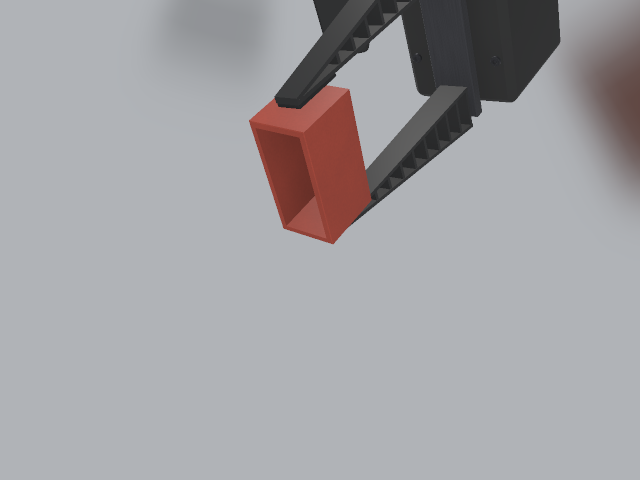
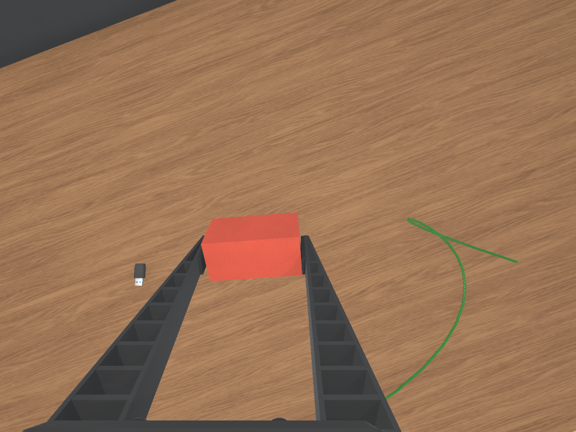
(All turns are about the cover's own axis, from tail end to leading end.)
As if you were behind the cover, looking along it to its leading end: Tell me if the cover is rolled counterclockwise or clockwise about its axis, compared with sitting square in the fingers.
Counterclockwise

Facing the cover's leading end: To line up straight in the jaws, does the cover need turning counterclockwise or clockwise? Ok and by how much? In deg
Counterclockwise, 5°
